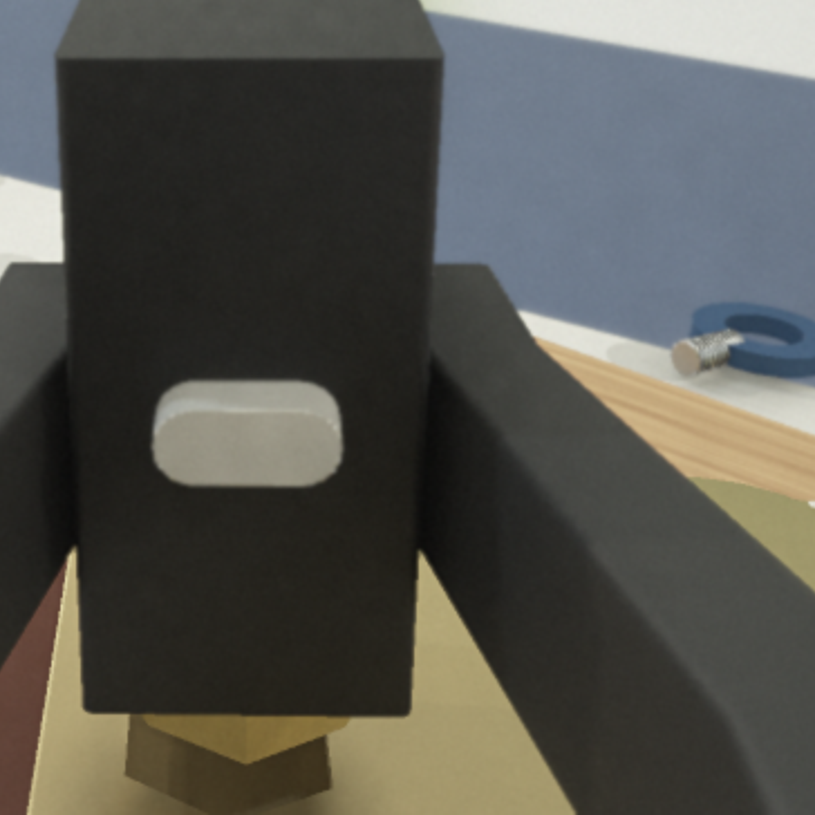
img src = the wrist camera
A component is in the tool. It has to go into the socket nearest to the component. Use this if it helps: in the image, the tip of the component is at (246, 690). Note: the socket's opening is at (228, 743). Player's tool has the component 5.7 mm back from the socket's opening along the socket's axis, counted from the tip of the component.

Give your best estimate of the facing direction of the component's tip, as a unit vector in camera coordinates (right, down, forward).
[0.01, 0.93, 0.37]
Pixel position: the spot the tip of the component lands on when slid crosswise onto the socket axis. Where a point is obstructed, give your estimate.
(232, 697)
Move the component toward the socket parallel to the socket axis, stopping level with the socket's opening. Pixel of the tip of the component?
(242, 735)
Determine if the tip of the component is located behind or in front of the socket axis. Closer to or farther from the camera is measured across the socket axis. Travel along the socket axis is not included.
Behind
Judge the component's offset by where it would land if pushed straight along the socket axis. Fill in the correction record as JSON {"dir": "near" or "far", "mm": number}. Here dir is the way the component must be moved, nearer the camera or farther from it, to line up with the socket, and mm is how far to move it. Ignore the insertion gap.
{"dir": "near", "mm": 1.4}
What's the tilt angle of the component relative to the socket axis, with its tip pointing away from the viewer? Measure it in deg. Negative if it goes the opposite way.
2
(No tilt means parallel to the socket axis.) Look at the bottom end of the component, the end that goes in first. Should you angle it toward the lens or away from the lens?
toward
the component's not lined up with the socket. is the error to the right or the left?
to the right
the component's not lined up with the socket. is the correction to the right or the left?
to the left
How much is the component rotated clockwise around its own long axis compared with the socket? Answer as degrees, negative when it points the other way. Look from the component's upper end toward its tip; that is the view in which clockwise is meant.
1
